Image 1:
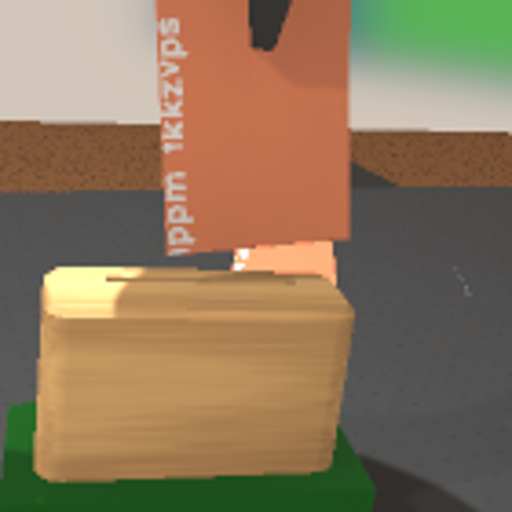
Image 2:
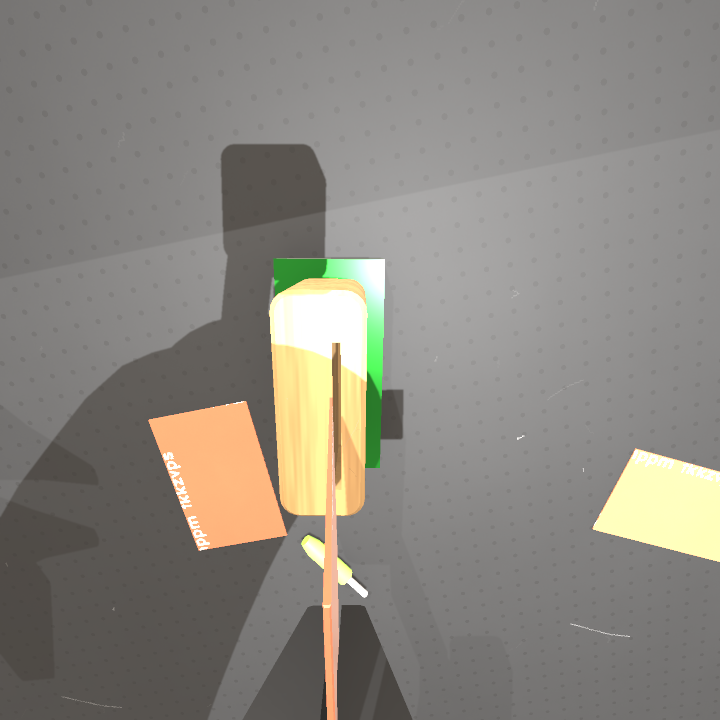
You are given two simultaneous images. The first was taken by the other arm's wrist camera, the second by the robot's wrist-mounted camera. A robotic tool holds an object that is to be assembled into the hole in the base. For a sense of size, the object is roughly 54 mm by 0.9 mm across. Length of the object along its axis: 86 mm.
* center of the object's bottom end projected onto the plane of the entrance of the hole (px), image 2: (335, 458)
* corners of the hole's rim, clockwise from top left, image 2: (331, 342), (340, 342), (341, 489), (333, 489)
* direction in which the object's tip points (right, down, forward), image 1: [0.02, 0.98, 0.22]
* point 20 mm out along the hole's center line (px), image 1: (211, 214)
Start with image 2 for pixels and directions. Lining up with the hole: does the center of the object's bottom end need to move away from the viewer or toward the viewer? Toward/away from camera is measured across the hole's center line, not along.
toward
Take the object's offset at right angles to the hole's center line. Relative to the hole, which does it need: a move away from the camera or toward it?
toward
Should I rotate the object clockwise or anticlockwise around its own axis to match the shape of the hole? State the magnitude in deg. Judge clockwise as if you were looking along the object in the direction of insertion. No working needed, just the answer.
1° clockwise
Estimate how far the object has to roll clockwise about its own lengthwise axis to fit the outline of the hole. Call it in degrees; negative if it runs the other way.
1
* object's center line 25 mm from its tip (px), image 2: (333, 517)
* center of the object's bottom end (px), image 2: (333, 475)
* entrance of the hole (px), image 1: (204, 280)
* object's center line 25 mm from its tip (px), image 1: (258, 162)
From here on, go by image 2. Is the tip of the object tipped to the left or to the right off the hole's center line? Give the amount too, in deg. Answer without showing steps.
3° left
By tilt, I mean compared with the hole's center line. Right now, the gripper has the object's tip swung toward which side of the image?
Left
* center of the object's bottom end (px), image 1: (259, 247)
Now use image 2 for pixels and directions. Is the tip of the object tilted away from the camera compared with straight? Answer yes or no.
yes
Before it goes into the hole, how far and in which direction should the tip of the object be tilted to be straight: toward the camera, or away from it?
7° toward the camera
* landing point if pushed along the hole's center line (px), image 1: (255, 282)
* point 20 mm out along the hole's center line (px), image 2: (333, 448)
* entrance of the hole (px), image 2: (336, 420)
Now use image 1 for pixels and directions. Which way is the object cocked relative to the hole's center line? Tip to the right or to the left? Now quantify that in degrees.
8° right
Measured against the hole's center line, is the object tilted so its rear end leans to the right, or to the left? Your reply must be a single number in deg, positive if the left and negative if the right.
8
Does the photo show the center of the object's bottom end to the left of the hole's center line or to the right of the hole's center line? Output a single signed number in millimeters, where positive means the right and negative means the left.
14.7
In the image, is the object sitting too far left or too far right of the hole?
Right
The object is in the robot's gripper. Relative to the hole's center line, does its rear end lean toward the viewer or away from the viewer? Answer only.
away
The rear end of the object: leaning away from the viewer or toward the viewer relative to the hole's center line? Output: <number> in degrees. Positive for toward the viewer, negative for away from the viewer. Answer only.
-2
